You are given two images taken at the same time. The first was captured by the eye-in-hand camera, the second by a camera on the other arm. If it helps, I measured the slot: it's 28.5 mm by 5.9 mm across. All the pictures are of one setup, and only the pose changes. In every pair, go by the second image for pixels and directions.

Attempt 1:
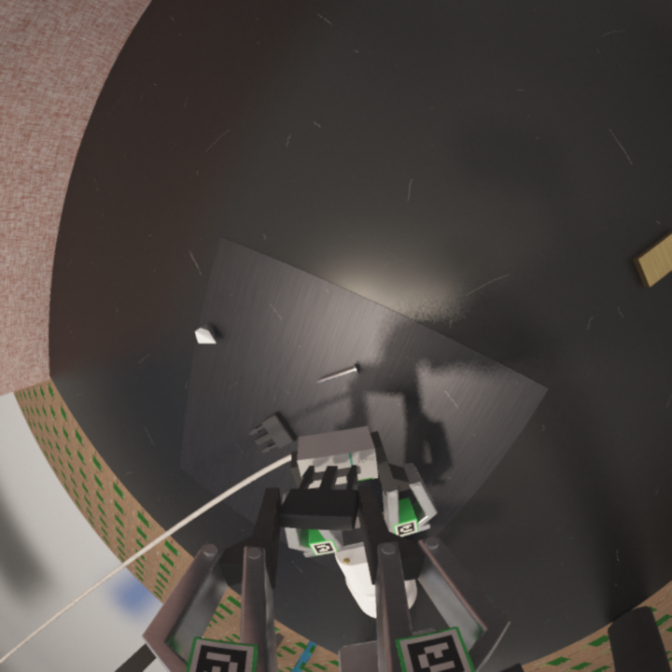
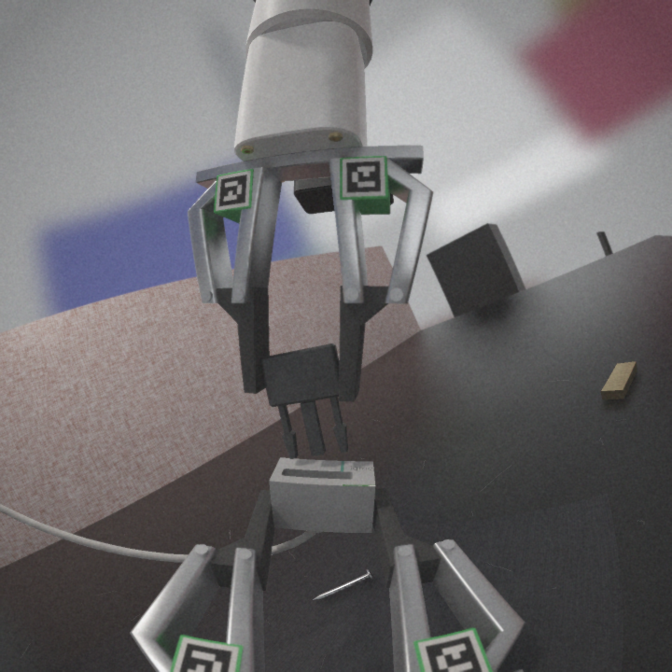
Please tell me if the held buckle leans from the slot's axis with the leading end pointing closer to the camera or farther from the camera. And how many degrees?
closer, 9°

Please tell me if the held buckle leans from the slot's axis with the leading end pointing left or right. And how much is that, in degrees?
right, 11°
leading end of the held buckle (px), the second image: (318, 454)
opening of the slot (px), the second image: (317, 474)
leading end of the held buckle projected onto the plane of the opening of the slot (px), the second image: (319, 465)
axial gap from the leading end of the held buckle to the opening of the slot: 5 mm

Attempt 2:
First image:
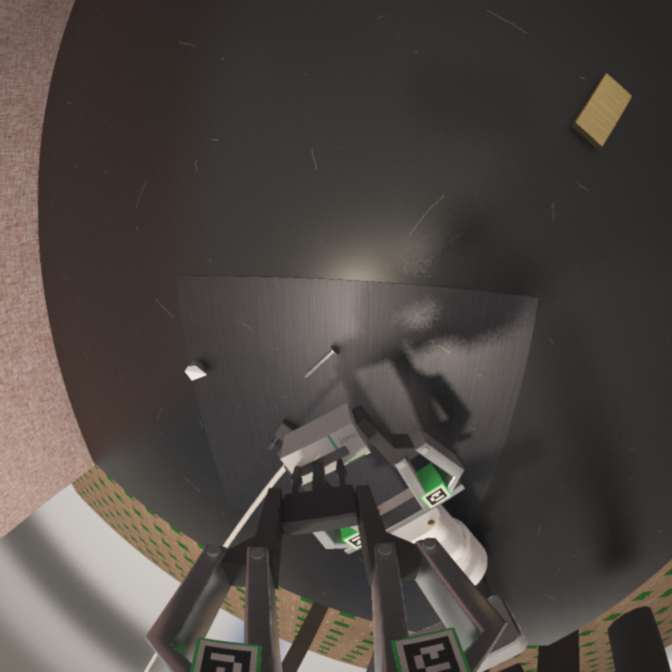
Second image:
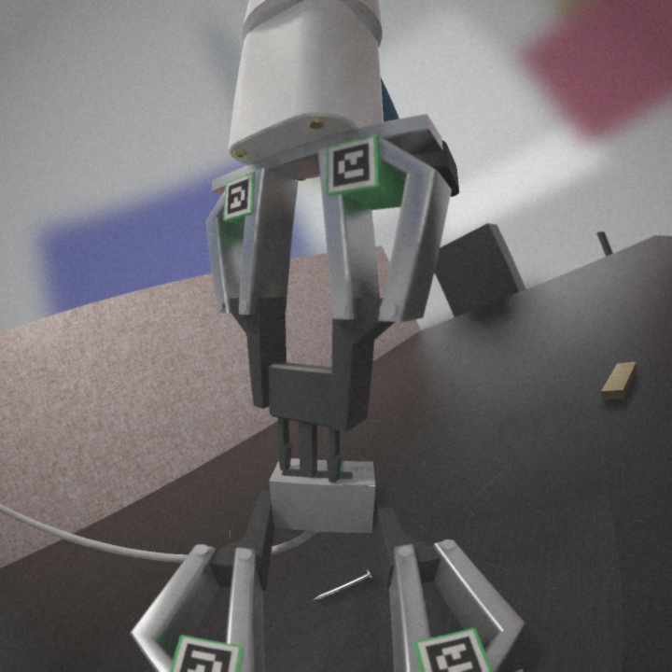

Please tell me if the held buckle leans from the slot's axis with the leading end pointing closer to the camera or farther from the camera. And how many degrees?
closer, 1°

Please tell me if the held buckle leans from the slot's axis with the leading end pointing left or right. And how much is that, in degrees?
0°
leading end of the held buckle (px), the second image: (308, 474)
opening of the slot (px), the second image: (317, 474)
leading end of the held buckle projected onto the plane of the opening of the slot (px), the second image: (308, 475)
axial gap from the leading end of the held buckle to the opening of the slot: 1 mm

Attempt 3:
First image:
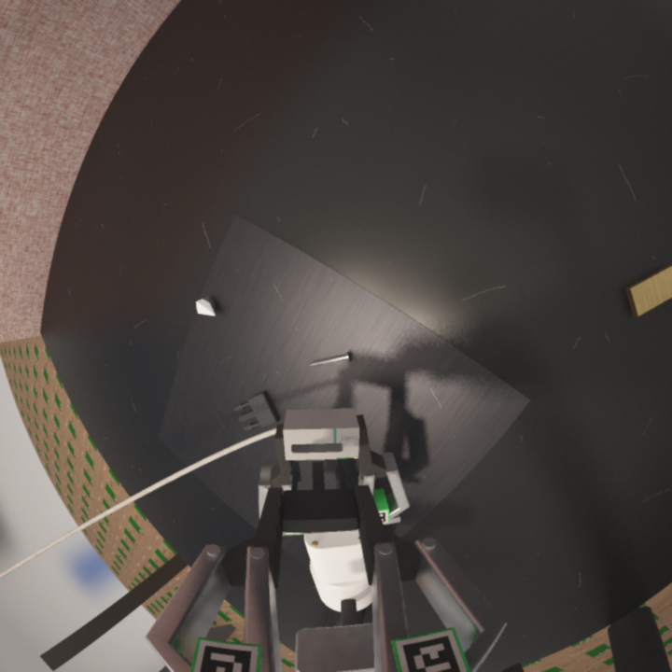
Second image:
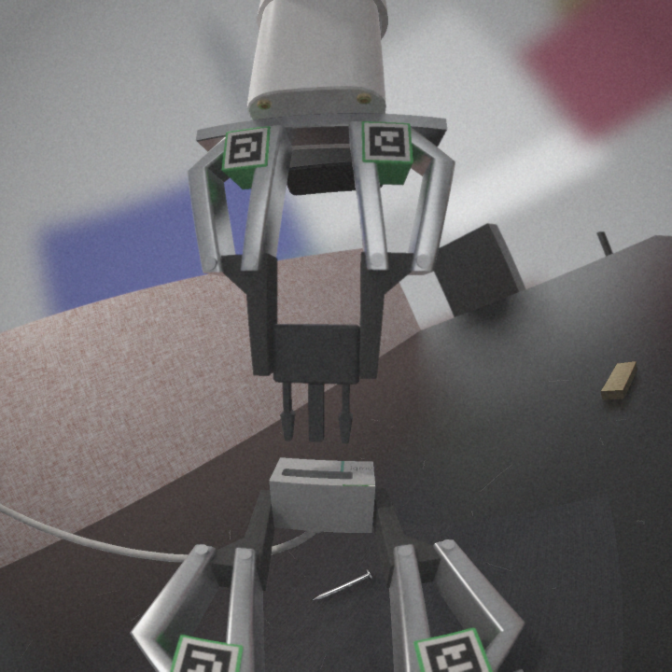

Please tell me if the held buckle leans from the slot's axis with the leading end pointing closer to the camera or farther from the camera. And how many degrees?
0°

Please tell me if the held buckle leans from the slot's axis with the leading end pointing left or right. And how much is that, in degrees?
0°
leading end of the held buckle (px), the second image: (316, 439)
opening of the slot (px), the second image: (317, 474)
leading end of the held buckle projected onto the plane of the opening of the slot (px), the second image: (317, 474)
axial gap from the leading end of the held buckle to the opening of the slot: 16 mm

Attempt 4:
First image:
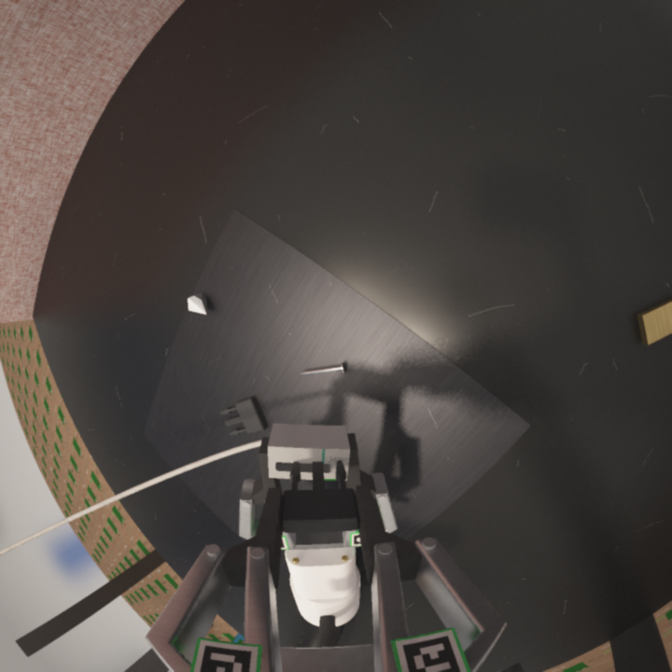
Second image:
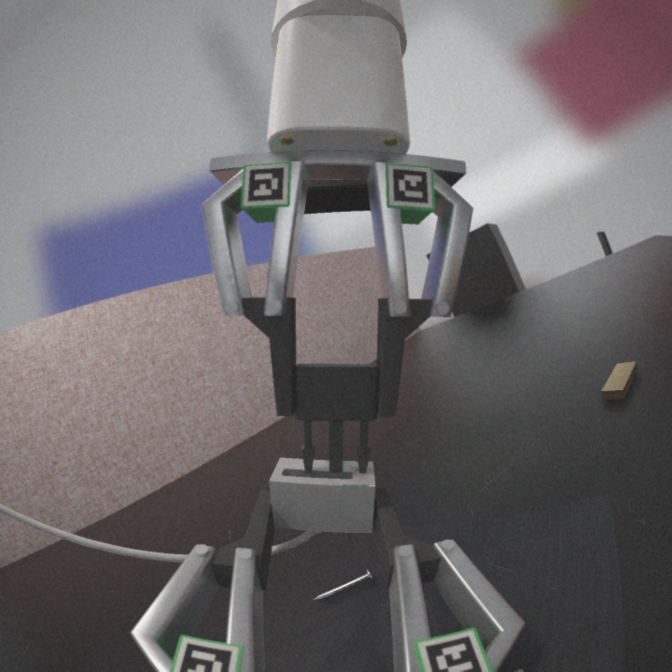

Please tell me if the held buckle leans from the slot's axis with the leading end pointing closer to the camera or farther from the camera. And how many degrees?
0°

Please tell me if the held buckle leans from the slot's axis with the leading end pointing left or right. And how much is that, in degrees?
0°
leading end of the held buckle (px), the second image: (335, 470)
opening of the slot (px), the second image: (317, 474)
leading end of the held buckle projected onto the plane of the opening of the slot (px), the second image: (335, 471)
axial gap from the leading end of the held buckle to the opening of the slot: 0 mm
